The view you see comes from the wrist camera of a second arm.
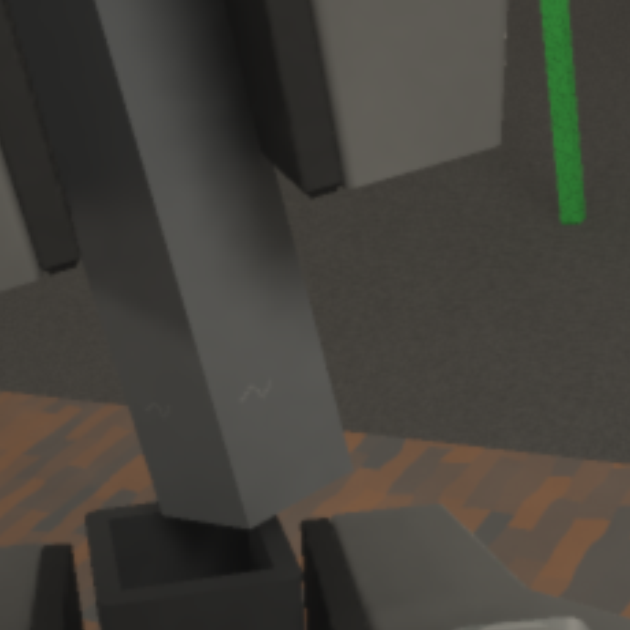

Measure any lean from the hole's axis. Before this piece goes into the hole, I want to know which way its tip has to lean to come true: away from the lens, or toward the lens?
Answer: Away from the lens

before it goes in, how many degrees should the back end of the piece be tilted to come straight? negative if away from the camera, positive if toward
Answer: +8.6°

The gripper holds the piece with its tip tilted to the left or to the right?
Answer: The tip is tilted to the right.

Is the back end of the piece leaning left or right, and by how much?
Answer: Left, 11.6°

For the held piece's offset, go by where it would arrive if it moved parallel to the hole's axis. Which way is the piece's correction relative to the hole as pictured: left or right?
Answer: Left

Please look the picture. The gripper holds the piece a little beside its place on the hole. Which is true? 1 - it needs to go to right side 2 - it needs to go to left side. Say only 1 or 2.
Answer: 2

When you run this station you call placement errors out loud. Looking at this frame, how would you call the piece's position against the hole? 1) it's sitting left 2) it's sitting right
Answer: 2

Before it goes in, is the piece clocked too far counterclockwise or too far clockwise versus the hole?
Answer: counterclockwise

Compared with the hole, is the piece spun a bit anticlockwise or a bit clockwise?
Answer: anticlockwise

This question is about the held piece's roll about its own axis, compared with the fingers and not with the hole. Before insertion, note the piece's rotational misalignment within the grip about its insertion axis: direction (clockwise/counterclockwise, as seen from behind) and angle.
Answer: Counterclockwise, 32.6°

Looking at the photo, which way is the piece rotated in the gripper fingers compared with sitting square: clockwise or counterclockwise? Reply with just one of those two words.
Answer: counterclockwise

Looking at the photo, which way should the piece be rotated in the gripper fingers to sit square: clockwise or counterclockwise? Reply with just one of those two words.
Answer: clockwise

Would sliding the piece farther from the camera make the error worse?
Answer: Yes
